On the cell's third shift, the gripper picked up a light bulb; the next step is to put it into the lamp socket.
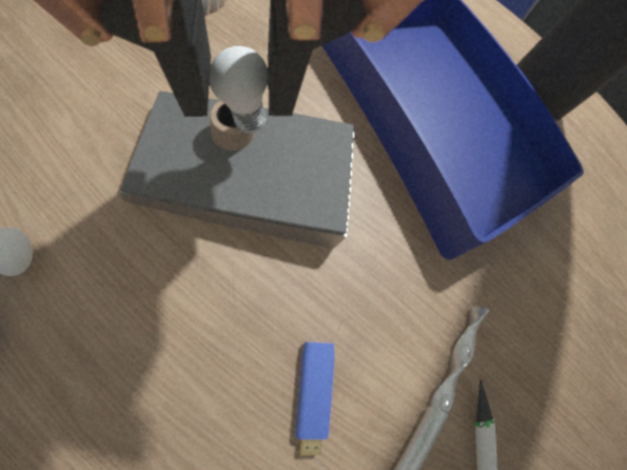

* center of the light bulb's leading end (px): (250, 120)
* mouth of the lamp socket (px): (232, 114)
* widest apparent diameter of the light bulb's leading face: 30 px
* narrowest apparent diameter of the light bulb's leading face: 24 px
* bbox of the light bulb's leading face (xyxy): [236, 108, 265, 133]
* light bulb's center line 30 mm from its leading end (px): (235, 65)
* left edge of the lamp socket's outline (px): (216, 113)
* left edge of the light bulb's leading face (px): (236, 121)
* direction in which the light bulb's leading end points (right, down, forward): [0.16, 0.47, 0.87]
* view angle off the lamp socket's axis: 37.2°
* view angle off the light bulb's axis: 37.8°
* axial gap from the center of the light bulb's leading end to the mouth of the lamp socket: 6.5 mm
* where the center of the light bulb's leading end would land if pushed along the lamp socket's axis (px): (250, 130)
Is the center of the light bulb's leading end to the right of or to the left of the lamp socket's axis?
right
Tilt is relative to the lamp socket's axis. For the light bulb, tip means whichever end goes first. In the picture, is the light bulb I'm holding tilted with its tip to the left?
No
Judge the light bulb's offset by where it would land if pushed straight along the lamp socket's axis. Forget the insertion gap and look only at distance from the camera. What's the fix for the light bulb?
Move it away from the camera.
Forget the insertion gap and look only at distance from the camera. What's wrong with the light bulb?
Too close to the camera.
